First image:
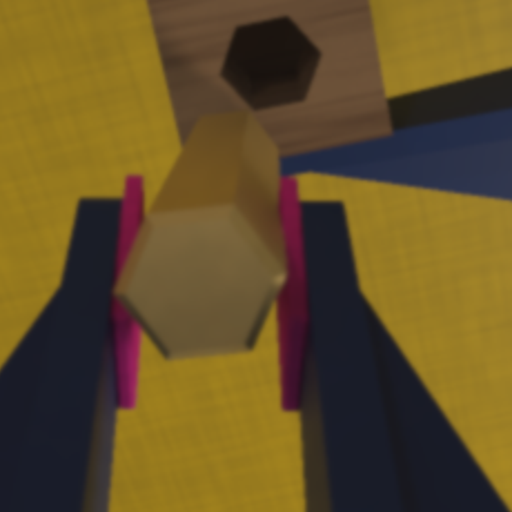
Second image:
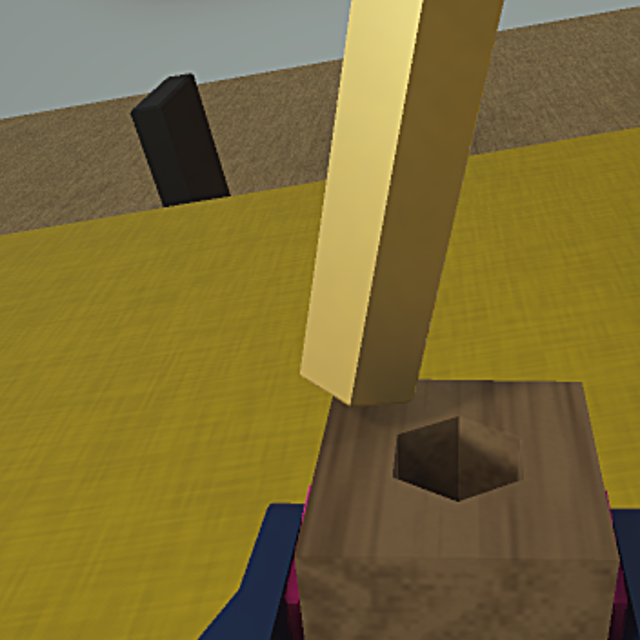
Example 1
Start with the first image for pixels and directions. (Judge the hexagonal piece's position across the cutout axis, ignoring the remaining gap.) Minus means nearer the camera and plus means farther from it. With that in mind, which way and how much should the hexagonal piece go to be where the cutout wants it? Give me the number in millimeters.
-10.2 mm
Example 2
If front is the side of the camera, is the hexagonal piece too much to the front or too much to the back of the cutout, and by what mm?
Too much to the back, 10.2 mm.
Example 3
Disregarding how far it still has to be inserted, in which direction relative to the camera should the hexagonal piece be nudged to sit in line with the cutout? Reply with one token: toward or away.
toward
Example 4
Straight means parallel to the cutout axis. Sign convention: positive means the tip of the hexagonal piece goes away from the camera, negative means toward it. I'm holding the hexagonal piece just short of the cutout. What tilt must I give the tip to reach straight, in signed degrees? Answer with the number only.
-11.7
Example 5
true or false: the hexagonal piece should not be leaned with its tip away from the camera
true
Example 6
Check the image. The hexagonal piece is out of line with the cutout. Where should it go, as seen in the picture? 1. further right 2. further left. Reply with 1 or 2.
1
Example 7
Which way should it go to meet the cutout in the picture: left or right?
Right
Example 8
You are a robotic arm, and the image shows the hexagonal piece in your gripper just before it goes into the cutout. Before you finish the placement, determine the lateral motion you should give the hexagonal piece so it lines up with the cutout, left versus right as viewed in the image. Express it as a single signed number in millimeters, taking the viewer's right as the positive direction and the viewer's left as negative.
+6.3 mm
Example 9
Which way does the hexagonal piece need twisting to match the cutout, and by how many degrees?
Counterclockwise, 4.6°
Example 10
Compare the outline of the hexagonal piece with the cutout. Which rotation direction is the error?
Clockwise
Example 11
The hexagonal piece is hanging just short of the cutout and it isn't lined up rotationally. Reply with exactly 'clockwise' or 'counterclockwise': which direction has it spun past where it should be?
clockwise
